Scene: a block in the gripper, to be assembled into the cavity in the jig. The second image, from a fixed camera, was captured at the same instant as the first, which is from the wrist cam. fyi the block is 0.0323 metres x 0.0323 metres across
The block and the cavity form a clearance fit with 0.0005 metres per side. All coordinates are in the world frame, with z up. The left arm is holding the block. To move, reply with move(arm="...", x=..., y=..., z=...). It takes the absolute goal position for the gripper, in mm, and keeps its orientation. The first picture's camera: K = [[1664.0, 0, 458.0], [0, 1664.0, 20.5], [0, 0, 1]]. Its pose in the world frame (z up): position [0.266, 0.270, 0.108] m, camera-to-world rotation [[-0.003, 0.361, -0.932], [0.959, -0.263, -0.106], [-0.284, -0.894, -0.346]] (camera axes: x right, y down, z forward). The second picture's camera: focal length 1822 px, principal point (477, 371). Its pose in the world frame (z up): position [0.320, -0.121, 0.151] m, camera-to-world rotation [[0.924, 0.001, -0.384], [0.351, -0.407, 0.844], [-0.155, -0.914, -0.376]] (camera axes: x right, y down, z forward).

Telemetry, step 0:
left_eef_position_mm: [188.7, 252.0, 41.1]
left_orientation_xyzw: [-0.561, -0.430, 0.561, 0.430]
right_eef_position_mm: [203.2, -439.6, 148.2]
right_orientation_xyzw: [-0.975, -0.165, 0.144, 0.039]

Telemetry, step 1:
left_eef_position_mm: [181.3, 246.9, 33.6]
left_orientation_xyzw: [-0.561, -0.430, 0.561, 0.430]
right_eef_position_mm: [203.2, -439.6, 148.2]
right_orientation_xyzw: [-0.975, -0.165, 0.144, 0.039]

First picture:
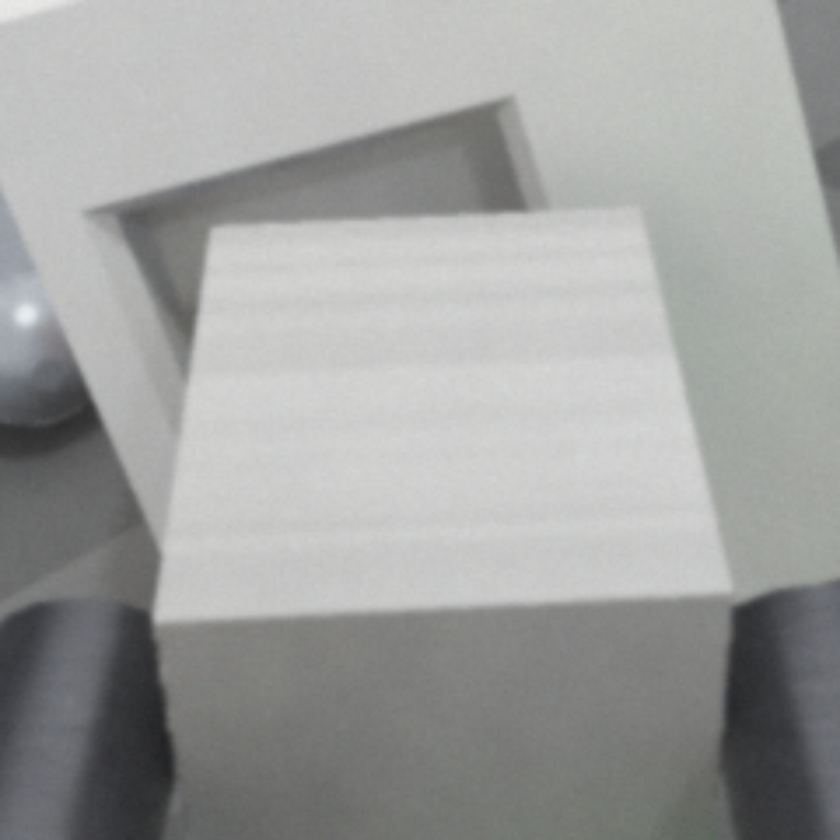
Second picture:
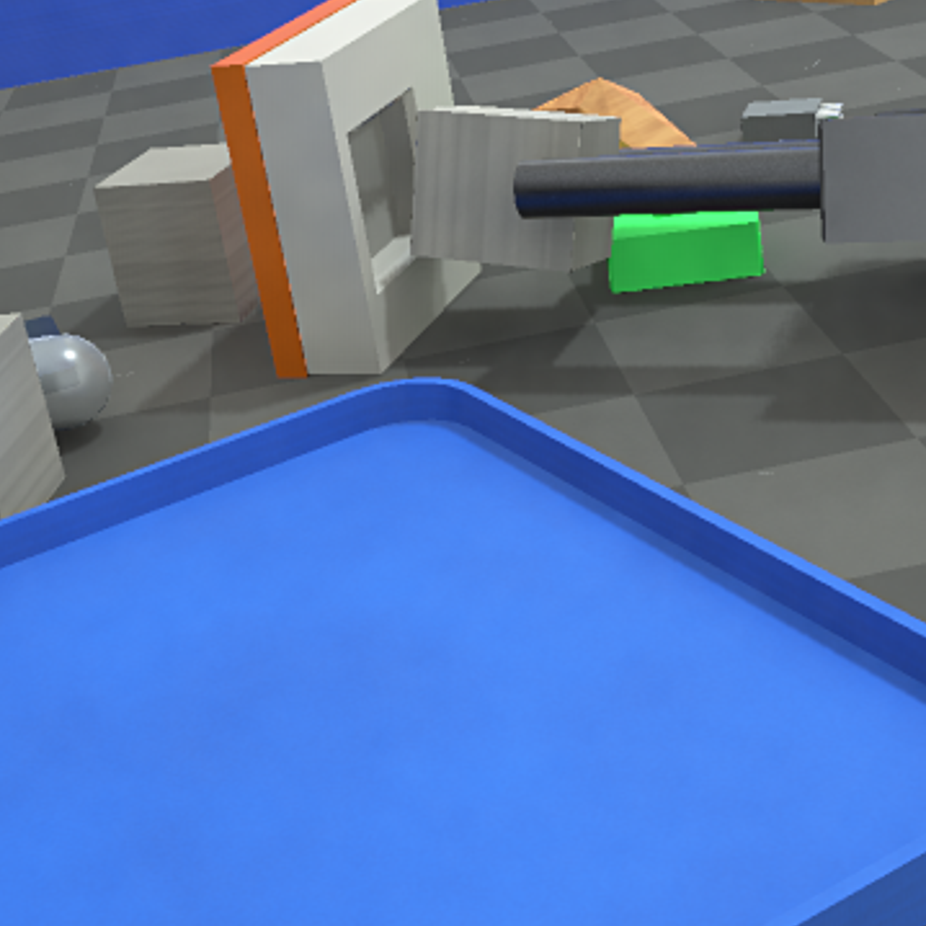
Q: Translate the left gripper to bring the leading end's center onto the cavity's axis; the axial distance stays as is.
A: move(arm="left", x=181.3, y=240.6, z=33.7)
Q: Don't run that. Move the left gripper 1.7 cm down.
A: move(arm="left", x=181.3, y=246.9, z=16.6)
